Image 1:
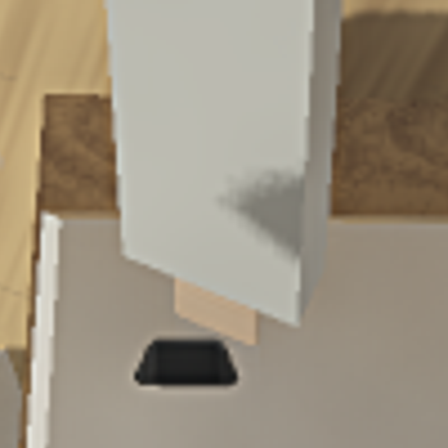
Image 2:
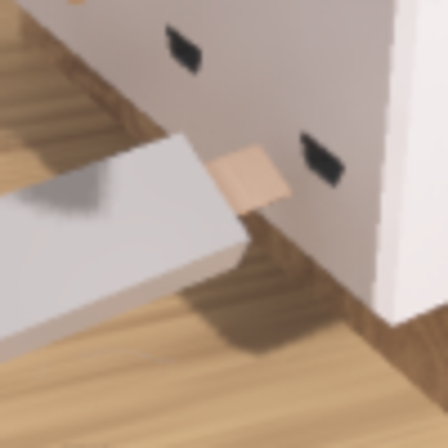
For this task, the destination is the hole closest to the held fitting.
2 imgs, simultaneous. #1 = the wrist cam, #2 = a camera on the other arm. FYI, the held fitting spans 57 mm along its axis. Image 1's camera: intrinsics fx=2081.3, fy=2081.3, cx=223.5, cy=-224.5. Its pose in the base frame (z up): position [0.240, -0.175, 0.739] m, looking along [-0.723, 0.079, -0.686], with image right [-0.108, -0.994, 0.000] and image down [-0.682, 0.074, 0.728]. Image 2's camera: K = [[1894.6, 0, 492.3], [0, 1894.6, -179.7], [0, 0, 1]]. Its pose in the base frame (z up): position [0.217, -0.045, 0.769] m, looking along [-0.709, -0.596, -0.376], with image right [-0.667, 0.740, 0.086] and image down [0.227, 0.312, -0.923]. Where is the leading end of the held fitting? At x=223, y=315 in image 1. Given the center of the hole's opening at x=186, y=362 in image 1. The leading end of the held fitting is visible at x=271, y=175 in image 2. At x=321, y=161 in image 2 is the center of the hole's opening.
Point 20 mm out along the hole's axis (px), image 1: x=191, y=212
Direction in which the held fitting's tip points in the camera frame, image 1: [0.00, 0.69, 0.73]
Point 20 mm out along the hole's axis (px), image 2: x=141, y=226
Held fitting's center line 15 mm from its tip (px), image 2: x=138, y=225
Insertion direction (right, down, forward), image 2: [0.76, -0.18, 0.62]
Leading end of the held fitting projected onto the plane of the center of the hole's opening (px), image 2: x=305, y=162
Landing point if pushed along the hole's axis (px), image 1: x=222, y=343

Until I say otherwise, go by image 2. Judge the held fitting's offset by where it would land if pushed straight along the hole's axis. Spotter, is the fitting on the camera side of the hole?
No

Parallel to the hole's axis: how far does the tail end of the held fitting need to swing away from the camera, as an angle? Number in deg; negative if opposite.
1

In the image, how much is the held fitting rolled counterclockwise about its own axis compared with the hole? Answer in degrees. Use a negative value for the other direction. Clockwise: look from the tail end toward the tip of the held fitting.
-24

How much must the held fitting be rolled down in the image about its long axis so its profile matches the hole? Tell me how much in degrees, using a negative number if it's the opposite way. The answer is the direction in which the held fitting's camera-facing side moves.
-24

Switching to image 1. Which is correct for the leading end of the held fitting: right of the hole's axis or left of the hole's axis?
Right

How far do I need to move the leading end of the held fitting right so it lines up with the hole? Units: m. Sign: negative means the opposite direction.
-0.002
